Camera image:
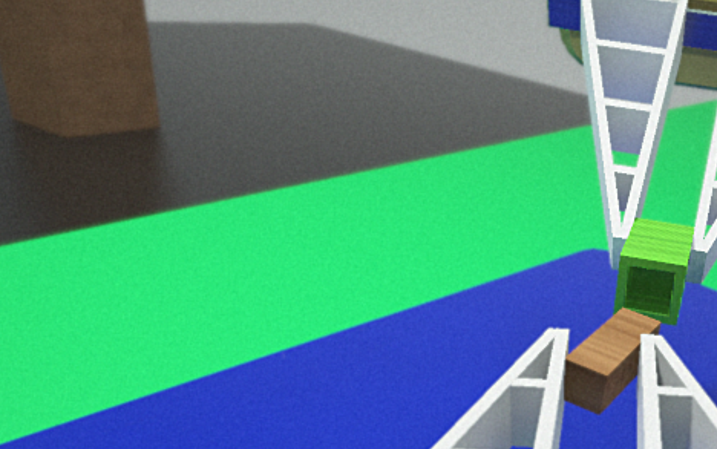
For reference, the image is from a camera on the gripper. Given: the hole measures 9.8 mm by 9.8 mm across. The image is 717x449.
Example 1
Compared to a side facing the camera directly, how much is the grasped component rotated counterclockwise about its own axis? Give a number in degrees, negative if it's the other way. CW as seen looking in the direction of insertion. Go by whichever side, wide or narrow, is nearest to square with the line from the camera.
30
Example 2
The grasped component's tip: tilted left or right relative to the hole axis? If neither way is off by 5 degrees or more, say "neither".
Right
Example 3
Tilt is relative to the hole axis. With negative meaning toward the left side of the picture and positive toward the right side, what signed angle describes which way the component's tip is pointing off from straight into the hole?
+16°
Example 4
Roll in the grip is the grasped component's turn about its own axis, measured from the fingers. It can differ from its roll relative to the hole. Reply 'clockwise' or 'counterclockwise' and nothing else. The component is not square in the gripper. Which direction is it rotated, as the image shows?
clockwise
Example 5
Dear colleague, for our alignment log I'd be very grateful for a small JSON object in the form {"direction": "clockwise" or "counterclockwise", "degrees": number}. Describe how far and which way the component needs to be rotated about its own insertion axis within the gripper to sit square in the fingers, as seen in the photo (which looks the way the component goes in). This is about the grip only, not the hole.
{"direction": "counterclockwise", "degrees": 7}
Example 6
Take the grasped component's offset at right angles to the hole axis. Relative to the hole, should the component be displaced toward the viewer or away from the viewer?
Toward the viewer
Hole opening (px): (648, 291)
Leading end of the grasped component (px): (638, 333)
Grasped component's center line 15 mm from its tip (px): (606, 364)
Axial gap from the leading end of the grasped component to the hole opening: 13 mm
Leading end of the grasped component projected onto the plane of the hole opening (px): (646, 304)
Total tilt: 16 degrees
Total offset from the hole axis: 3 mm
